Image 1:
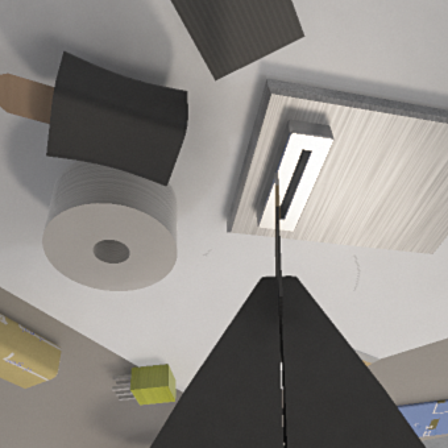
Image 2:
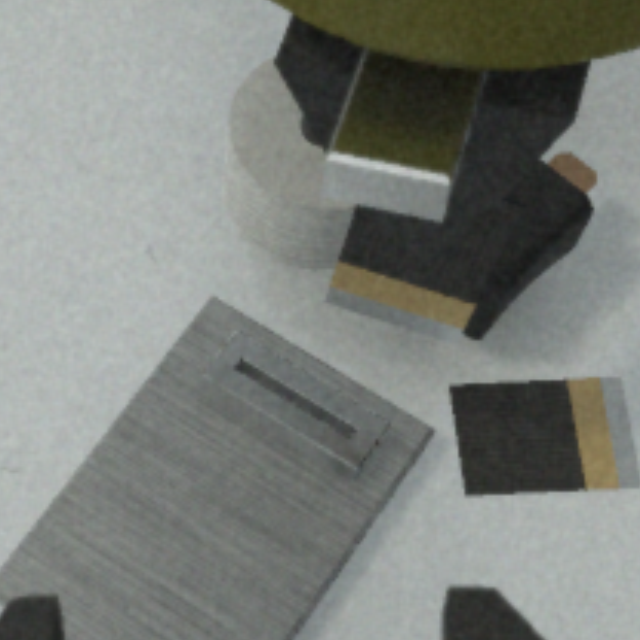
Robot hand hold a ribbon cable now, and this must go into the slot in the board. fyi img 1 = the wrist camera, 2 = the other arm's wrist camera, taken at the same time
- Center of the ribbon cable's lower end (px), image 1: [276, 213]
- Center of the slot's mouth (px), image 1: [292, 187]
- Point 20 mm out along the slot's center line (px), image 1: [303, 244]
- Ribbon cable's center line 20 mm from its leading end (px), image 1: [278, 283]
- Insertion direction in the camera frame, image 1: [-0.06, -0.81, 0.58]
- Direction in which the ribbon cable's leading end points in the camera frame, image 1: [0.03, -0.80, 0.61]
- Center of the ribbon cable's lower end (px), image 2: [390, 321]
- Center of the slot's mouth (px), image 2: [295, 397]
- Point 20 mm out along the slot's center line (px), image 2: [311, 335]
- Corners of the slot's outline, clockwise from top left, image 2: [243, 358], [356, 427], [349, 437], [236, 368]
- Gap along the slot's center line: 20 mm
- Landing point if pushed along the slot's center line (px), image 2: [368, 385]
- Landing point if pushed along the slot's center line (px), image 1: [267, 154]
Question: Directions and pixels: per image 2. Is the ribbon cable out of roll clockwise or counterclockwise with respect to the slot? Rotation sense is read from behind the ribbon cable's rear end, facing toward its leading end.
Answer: Counterclockwise
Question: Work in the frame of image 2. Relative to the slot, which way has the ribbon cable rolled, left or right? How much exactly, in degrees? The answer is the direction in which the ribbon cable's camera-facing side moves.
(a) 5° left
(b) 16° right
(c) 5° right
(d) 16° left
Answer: b
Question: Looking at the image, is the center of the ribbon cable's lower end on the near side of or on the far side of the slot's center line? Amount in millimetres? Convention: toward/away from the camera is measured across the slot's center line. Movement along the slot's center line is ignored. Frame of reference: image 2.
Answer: Far side, 6 mm
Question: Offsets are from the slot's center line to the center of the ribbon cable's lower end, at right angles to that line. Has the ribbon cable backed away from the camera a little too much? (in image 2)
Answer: Yes
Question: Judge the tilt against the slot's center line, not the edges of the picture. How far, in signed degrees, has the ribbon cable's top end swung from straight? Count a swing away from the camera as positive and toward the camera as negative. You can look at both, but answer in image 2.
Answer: +5°
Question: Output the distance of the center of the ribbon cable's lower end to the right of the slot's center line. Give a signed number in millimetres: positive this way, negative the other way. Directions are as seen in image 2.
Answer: 11
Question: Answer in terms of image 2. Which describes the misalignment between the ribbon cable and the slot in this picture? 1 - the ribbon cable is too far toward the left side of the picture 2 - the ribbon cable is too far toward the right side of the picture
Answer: 2
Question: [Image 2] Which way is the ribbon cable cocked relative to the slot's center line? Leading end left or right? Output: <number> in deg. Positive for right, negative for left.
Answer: -2
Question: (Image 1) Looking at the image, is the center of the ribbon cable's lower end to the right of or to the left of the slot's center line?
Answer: Left
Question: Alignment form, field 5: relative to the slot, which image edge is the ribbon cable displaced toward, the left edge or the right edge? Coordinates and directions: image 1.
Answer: Left edge
